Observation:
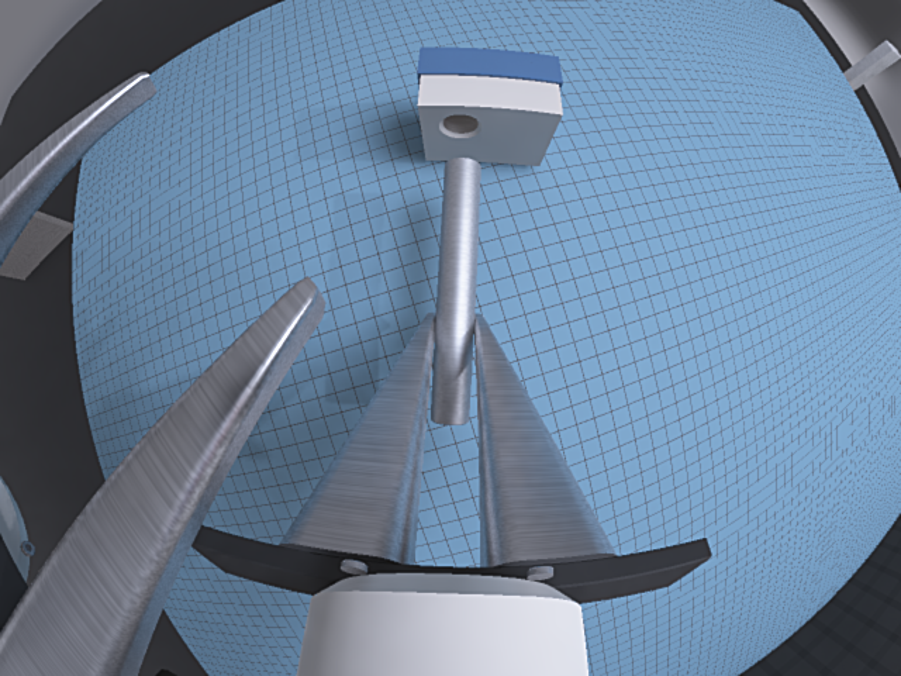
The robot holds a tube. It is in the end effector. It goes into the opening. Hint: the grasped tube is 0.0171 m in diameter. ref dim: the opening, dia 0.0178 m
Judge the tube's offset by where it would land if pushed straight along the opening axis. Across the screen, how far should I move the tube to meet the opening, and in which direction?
1.6 mm to the left
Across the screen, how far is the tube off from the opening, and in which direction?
1.6 mm to the right
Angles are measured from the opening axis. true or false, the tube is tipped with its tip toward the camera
true
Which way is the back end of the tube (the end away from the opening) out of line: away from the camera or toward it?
Away from the camera
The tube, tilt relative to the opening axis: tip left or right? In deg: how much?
1° right
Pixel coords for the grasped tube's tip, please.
(462, 166)
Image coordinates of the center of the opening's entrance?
(460, 126)
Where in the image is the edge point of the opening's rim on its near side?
(460, 116)
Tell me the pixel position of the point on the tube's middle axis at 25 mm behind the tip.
(460, 214)
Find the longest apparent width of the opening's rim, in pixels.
35
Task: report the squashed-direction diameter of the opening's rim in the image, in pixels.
19
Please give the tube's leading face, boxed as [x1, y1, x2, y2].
[444, 157, 480, 174]
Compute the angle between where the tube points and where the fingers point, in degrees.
53
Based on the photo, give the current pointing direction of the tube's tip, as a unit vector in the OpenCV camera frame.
[0.05, -1.00, 0.01]
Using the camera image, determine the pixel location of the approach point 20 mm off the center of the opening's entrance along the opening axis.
(459, 159)
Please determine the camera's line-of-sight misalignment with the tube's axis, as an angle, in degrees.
62
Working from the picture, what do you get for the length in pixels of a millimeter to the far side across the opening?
1.1
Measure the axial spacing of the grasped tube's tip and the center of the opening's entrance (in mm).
24.1
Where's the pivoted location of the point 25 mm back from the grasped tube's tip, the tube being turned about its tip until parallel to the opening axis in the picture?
(461, 213)
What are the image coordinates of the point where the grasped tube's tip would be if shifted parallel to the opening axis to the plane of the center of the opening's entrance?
(463, 126)
